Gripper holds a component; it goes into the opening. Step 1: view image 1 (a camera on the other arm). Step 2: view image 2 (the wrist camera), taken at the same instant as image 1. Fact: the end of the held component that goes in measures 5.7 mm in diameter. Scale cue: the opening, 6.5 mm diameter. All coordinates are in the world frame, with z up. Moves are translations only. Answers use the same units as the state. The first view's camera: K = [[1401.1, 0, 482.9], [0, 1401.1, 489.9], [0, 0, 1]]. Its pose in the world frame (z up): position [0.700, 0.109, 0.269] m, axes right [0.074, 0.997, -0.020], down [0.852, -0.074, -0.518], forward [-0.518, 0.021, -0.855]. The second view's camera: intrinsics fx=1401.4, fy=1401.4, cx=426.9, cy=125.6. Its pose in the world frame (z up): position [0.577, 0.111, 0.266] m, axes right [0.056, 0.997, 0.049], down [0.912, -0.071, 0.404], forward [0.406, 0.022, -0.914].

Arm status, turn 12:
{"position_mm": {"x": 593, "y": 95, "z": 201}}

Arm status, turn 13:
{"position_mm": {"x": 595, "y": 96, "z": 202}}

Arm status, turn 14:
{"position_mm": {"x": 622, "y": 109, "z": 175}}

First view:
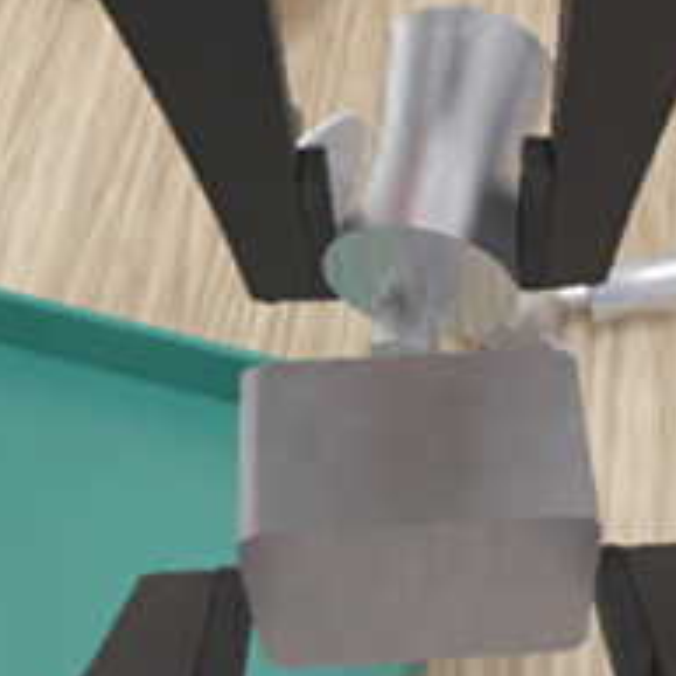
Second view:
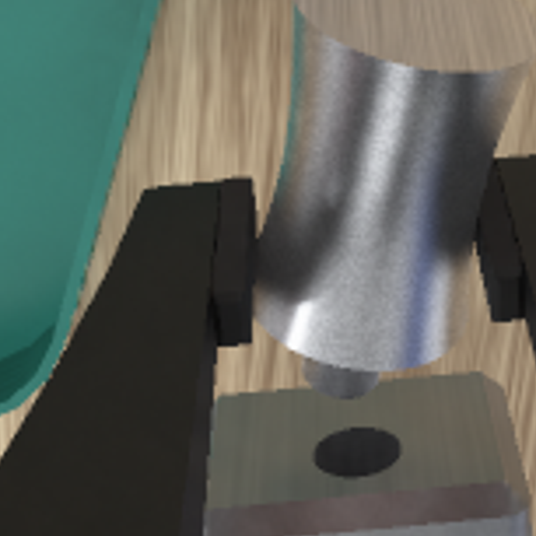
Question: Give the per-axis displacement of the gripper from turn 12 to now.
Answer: {"x": 29, "y": 14, "z": -26}

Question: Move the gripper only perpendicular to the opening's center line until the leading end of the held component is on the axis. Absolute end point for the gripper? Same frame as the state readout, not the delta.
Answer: {"x": 622, "y": 110, "z": 177}
